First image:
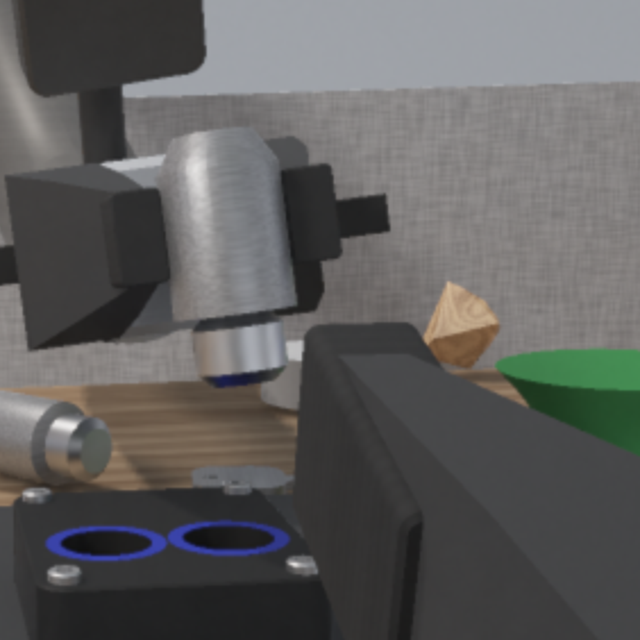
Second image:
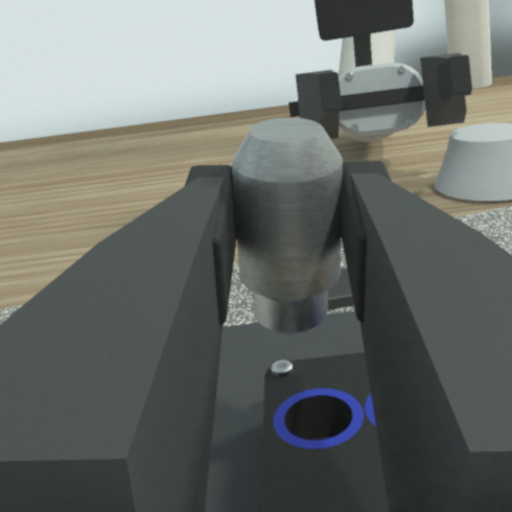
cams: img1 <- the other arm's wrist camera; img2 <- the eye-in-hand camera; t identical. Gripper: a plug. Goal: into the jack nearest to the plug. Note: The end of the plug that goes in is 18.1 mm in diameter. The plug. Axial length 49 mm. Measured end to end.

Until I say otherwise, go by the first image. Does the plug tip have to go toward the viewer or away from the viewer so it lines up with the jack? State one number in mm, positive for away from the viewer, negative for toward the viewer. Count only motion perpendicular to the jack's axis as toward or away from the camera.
-3
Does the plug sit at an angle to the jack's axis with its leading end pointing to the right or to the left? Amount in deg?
7° right
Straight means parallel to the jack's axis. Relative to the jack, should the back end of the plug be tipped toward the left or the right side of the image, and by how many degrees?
Toward the right side, 7 degrees
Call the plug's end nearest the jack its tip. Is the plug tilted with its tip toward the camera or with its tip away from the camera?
It's tilted 7° with its tip toward the camera.
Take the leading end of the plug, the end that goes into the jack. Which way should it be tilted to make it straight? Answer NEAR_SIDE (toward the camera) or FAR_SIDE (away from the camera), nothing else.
FAR_SIDE
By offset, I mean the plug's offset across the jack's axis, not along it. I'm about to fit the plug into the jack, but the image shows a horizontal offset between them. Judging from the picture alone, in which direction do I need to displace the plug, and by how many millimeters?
Left, 3 mm.
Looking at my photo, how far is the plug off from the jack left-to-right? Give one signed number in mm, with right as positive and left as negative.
+3 mm
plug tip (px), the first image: (244, 383)
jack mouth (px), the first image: (228, 537)
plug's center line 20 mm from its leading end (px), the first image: (231, 282)
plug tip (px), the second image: (290, 318)
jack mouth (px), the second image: (318, 416)
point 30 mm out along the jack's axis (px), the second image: (305, 316)
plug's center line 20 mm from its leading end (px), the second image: (289, 248)
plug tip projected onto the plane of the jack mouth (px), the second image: (305, 423)
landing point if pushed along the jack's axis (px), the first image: (243, 534)
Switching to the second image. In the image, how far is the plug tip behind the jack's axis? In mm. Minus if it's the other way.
-2
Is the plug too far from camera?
No
